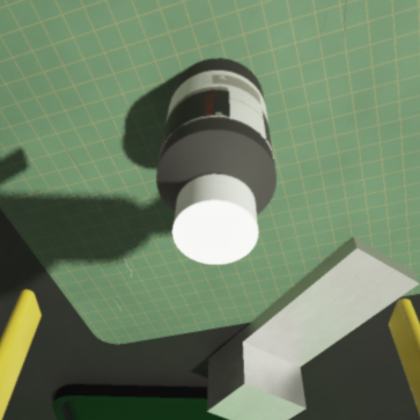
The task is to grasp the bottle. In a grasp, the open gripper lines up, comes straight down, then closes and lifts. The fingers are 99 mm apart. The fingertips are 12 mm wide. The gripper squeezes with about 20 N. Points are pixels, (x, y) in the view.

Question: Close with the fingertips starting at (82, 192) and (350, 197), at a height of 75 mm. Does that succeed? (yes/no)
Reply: yes
